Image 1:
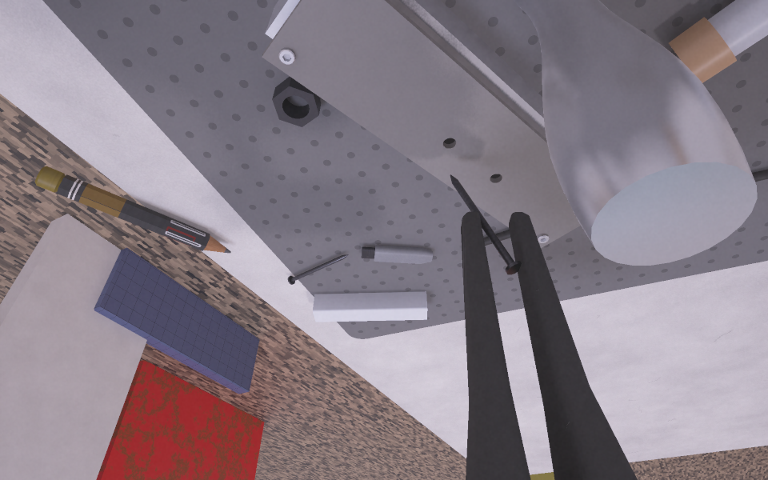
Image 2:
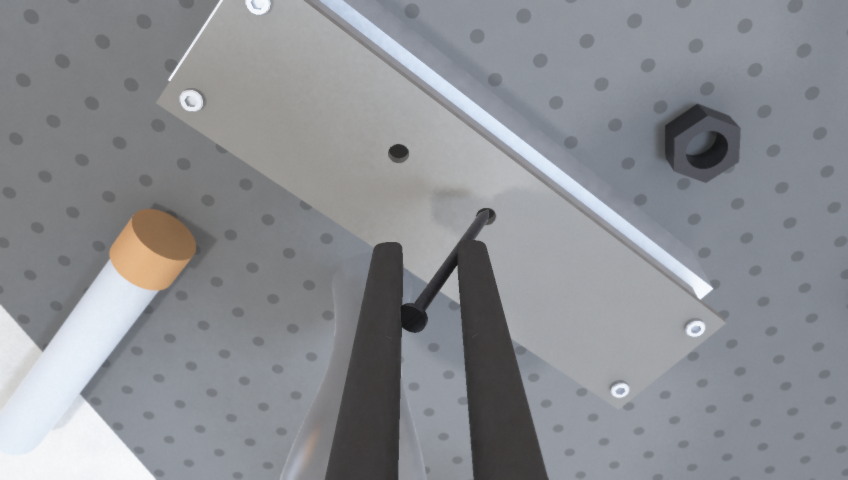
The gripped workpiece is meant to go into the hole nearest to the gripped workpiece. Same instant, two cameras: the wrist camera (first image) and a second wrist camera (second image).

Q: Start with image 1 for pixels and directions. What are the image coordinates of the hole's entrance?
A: (449, 143)

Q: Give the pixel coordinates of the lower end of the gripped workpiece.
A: (450, 174)

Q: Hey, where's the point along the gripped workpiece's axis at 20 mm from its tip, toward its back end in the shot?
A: (478, 215)

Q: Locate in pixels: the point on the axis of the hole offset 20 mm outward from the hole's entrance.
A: (454, 183)

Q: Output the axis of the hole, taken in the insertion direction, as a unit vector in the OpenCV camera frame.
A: [0.01, -0.76, 0.65]

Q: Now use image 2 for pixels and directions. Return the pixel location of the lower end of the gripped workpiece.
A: (488, 210)

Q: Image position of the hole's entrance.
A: (485, 216)

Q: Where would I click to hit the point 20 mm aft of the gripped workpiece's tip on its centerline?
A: (456, 255)

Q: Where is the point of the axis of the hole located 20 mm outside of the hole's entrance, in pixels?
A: (493, 265)

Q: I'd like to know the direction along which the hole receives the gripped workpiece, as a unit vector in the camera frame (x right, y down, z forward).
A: [0.00, -0.51, 0.86]

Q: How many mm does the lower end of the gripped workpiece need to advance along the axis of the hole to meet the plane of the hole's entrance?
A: 8.7 mm

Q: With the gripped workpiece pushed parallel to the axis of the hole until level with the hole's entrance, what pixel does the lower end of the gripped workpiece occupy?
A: (485, 190)

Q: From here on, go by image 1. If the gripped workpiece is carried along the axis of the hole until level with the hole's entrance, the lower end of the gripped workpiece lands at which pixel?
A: (448, 158)

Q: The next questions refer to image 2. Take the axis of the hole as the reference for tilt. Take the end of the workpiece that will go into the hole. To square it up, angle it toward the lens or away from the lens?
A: Toward the lens

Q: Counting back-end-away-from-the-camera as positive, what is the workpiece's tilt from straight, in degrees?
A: -6 degrees

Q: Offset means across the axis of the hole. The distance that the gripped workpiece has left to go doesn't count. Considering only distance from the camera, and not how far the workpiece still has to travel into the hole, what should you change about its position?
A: Move it farther from the camera

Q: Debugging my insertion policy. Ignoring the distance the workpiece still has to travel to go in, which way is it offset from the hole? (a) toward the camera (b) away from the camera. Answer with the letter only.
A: a

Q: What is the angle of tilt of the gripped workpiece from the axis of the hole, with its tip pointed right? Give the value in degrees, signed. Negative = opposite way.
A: +21

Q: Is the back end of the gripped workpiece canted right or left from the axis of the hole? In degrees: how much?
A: Left, 21°

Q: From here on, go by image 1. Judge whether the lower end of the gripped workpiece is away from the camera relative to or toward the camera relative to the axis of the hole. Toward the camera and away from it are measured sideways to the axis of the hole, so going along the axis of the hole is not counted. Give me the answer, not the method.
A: Away

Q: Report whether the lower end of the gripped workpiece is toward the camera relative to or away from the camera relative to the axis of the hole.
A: Away
